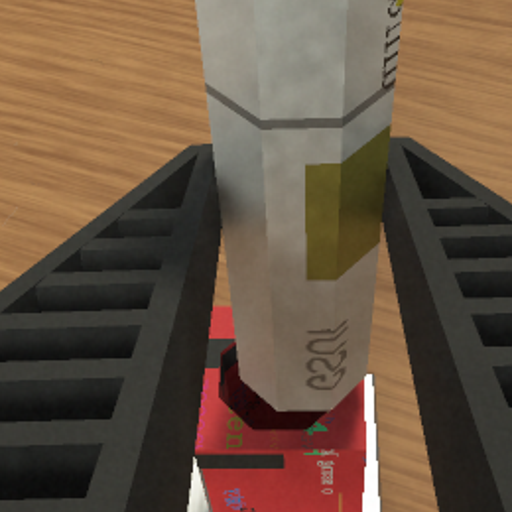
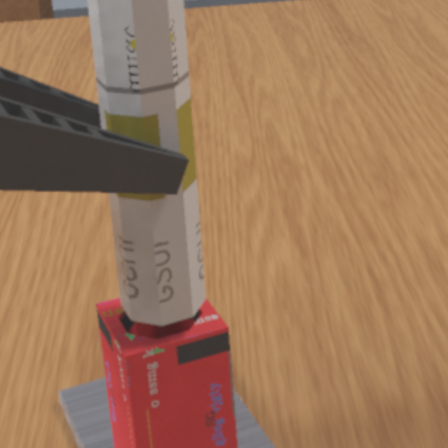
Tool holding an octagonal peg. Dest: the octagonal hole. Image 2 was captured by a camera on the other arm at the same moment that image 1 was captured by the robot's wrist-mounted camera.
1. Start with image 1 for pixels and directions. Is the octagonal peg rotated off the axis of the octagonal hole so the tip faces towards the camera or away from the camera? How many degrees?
0 deg

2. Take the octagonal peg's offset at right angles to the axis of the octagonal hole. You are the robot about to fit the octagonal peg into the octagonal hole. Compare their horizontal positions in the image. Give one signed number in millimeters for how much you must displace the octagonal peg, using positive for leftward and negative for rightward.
+4.0 mm
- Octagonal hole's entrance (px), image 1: (281, 373)
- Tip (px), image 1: (302, 354)
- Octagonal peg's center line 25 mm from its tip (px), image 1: (301, 269)
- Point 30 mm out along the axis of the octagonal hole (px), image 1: (273, 276)
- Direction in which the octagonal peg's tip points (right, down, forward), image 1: [0.03, 0.63, 0.78]
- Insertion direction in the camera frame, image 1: [0.05, 0.62, 0.78]
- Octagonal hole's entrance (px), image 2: (160, 315)
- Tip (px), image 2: (163, 302)
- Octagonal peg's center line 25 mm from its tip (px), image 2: (155, 221)
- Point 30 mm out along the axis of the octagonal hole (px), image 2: (150, 220)
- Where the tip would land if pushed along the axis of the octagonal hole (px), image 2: (165, 321)
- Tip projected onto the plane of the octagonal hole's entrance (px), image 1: (303, 373)

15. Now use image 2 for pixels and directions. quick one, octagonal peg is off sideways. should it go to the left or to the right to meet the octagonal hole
to the left
